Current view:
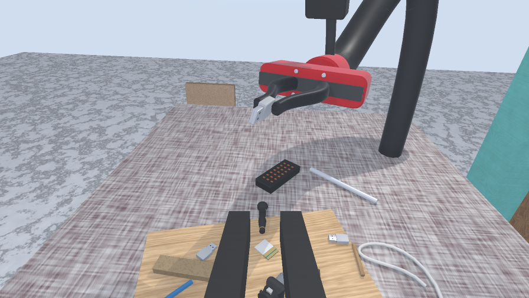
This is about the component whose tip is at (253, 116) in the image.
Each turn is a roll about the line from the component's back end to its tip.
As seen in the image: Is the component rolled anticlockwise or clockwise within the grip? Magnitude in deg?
Clockwise, 16 deg
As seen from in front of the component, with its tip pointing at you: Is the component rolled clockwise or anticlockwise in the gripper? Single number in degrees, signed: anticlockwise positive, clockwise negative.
-16
